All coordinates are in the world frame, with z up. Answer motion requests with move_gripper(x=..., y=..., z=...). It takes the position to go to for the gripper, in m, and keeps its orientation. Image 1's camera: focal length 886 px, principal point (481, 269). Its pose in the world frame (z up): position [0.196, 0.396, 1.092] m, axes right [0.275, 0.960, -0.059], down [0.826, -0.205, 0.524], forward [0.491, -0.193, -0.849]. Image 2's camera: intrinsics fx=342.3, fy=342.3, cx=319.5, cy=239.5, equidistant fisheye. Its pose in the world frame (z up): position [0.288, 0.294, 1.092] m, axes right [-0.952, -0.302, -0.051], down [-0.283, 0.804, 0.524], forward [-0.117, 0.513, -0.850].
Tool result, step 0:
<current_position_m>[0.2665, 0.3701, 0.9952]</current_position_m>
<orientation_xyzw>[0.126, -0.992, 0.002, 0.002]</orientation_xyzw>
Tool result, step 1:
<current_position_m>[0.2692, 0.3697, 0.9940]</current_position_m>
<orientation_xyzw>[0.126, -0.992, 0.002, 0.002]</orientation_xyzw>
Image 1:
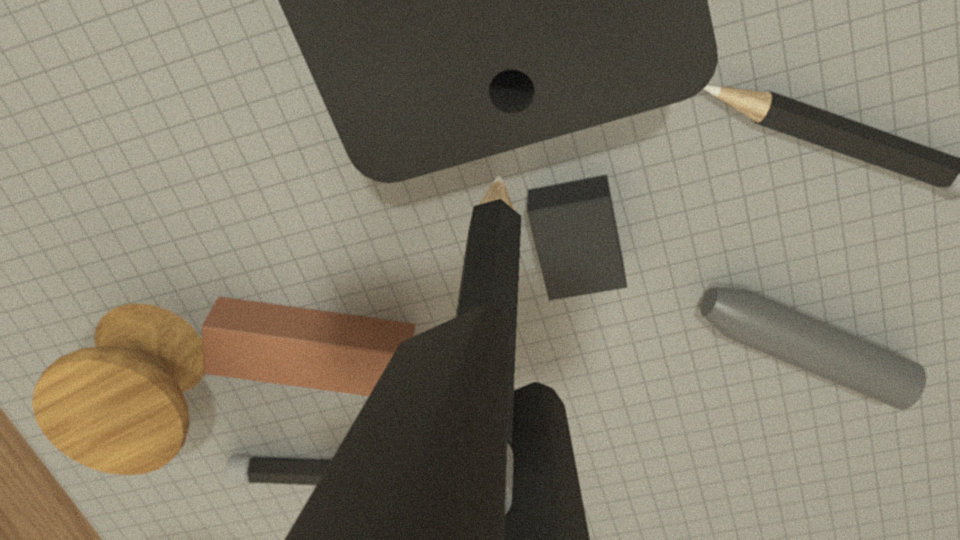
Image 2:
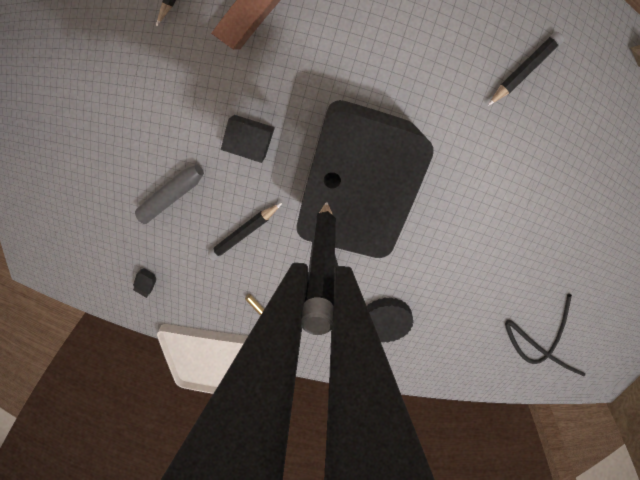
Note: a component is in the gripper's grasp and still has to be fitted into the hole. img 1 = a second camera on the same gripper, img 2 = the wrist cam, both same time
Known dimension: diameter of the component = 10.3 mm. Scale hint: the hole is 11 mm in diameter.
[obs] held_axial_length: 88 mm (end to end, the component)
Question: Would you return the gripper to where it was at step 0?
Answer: move_gripper(x=0.2665, y=0.3701, z=0.9952)
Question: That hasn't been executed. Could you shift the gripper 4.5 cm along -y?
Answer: move_gripper(x=0.2692, y=0.3247, z=0.9940)
